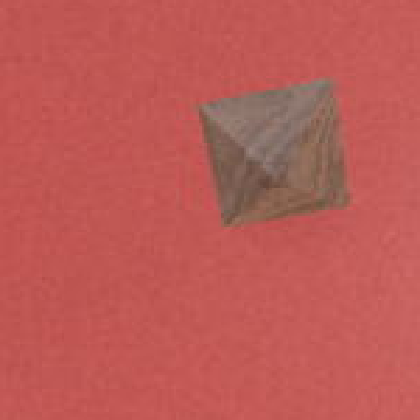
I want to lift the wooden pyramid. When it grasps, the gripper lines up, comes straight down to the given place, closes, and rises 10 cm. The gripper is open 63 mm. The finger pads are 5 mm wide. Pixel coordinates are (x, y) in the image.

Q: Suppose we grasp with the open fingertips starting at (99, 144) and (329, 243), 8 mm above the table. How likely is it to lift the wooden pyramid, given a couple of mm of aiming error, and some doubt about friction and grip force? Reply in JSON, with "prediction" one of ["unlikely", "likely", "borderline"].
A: {"prediction": "unlikely"}
